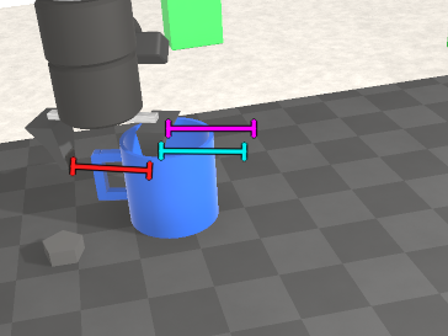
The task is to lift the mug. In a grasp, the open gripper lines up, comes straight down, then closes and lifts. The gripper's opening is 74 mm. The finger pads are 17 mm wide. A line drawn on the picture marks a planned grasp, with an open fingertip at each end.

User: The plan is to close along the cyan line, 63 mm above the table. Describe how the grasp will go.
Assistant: It's held firmly, and lifts cleanly.
